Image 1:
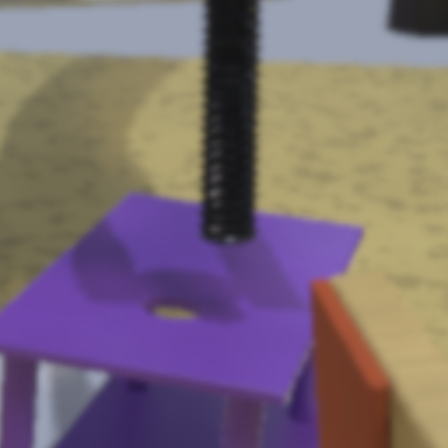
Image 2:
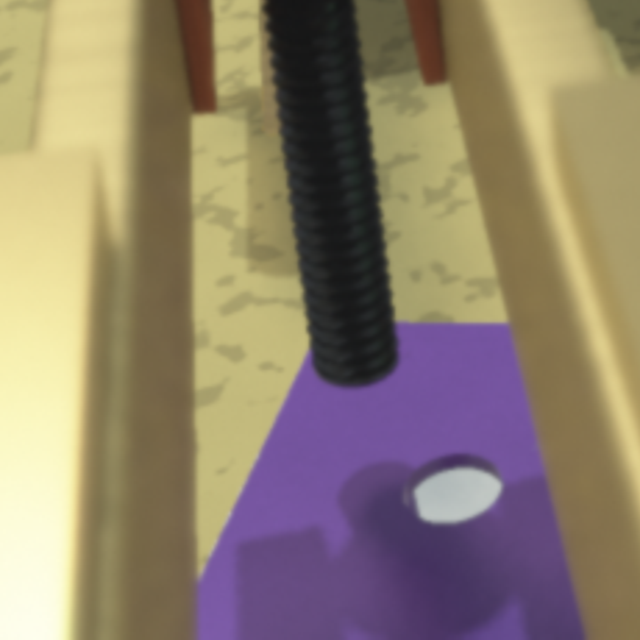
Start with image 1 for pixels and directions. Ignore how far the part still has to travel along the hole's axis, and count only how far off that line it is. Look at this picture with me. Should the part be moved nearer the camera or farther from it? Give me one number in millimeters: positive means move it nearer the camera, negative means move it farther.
-2.8 mm
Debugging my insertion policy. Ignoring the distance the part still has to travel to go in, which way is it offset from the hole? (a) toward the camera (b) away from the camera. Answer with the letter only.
a
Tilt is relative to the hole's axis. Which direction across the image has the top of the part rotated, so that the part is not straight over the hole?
Left
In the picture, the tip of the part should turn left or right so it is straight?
left
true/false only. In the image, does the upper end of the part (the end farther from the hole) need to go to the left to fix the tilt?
false
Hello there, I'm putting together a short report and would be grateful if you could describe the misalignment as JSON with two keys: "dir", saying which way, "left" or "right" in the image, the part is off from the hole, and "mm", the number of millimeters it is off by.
{"dir": "right", "mm": 6.4}
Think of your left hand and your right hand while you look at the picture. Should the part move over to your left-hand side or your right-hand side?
It should move over to the left-hand side.
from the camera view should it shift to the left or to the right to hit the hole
to the left
